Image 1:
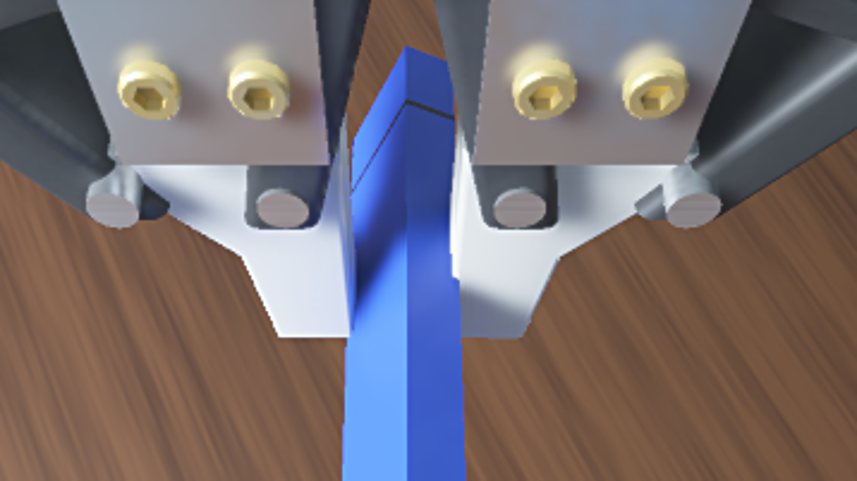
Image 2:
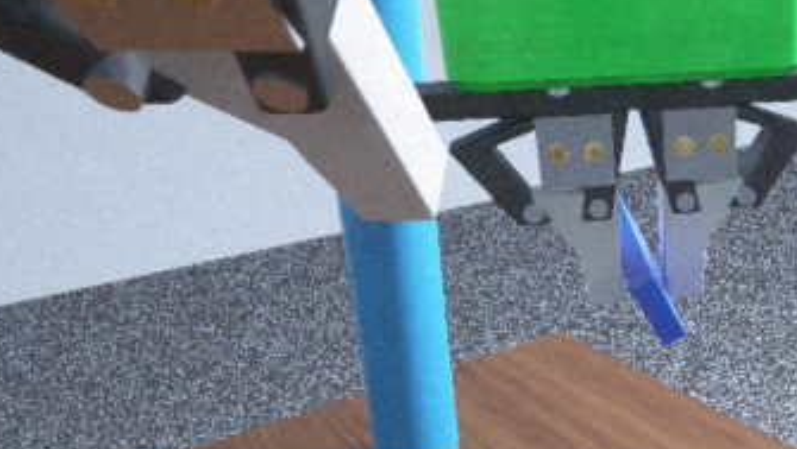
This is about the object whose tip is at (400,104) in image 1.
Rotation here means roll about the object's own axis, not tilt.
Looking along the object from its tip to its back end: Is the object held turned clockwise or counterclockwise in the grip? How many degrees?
25° counterclockwise
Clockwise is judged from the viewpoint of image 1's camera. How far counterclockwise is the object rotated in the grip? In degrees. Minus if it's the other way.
-25
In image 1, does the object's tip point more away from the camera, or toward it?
Away
